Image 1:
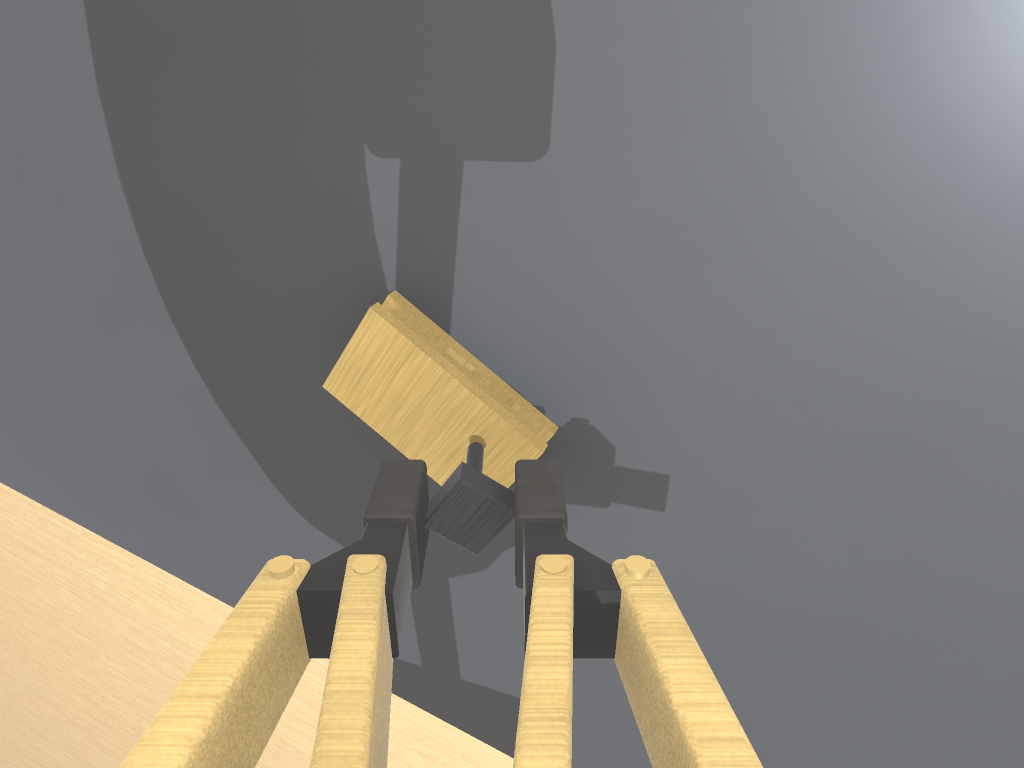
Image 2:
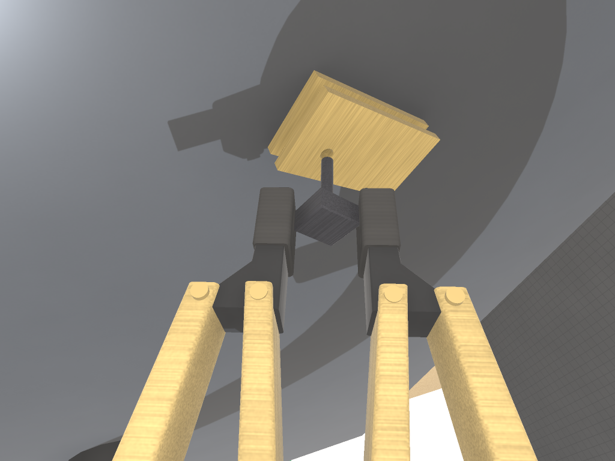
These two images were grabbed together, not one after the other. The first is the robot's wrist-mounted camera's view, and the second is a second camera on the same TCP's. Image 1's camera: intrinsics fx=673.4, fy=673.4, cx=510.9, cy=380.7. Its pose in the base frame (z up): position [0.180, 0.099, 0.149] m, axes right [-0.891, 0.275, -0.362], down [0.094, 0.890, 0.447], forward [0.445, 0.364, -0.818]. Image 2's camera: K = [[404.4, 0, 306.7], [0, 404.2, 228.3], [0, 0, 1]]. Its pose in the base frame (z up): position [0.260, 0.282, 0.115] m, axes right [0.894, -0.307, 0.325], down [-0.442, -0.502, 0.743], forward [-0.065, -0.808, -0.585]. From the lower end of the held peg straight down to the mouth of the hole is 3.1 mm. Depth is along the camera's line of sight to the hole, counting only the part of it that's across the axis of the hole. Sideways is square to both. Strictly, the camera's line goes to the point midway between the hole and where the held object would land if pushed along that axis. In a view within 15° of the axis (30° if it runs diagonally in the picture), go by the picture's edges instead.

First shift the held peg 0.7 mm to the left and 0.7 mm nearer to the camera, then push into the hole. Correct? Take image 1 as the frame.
No. That move goes the wrong way. Swing the held peg's back end 17° to the left and 13° further from the camera, pivoting on its leading end. Shift the held peg 0.7 mm to the left and 0.7 mm further from the camera. Then guide it straight in.
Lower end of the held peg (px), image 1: [475, 449]
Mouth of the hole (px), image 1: [477, 443]
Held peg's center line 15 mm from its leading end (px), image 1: [472, 482]
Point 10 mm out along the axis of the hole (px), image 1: [461, 463]
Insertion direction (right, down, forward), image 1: [0.36, -0.45, 0.82]
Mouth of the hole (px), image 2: [326, 154]
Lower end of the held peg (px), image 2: [327, 161]
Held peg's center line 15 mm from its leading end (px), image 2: [326, 193]
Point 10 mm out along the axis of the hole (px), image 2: [337, 172]
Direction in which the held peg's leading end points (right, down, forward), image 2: [0.04, -0.81, 0.59]
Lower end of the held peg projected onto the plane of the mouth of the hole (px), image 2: [324, 155]
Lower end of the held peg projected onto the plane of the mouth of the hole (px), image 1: [480, 443]

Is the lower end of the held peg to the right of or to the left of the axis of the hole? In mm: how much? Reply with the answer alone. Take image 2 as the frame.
Left, 1.0 mm

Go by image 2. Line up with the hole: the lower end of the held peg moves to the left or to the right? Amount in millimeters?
Right, 1.0 mm
